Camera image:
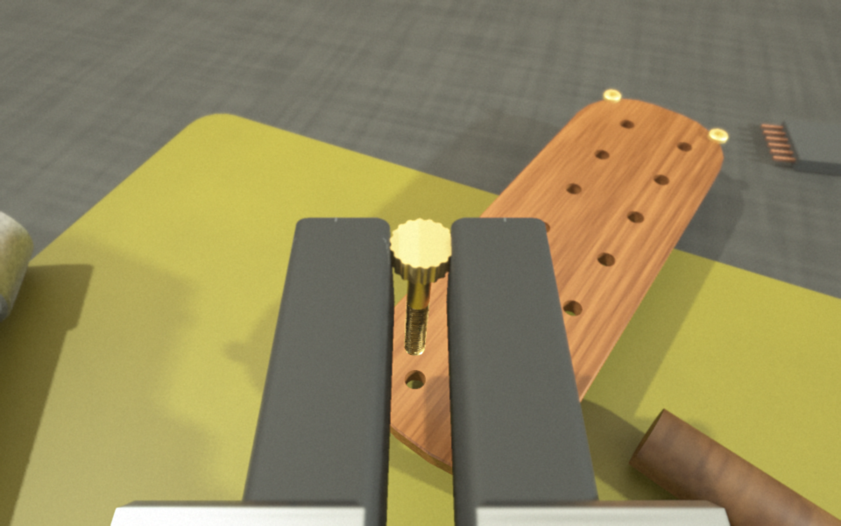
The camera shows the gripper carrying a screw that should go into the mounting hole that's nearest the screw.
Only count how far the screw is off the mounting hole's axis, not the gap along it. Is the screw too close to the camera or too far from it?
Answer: Too close
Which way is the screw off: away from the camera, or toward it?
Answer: toward
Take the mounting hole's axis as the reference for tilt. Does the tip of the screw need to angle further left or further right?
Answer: Further right
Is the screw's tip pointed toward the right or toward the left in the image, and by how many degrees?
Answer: Toward the left, 2.7°
